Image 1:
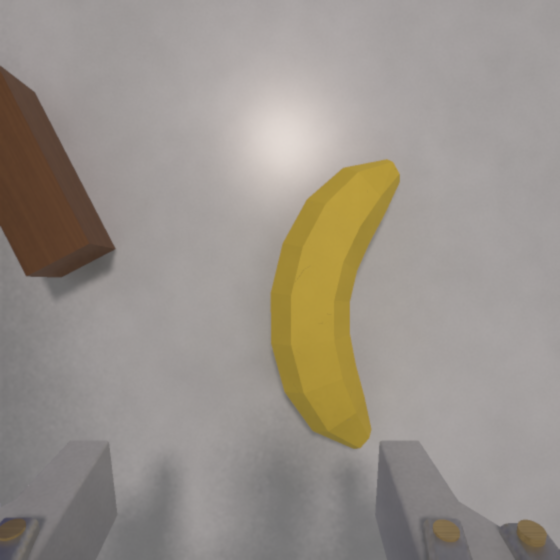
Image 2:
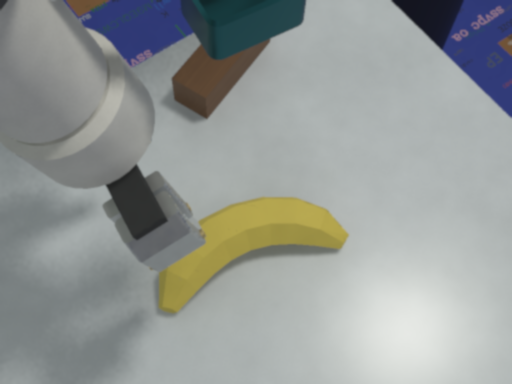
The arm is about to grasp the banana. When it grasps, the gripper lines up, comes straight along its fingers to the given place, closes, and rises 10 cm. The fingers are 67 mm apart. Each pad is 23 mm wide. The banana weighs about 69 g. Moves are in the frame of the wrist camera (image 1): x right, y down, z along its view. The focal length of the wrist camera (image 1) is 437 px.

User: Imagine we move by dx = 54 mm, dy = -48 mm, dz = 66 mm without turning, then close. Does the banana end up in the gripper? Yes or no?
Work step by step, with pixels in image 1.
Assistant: Open fingertips: [308, 287] and [474, 286]
Their height above the table: 20 mm
Way in: a finger hits the banana at [308, 323].
Answer: No

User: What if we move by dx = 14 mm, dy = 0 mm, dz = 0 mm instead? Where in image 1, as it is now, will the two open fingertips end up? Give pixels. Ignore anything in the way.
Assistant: [167, 479] and [431, 479]
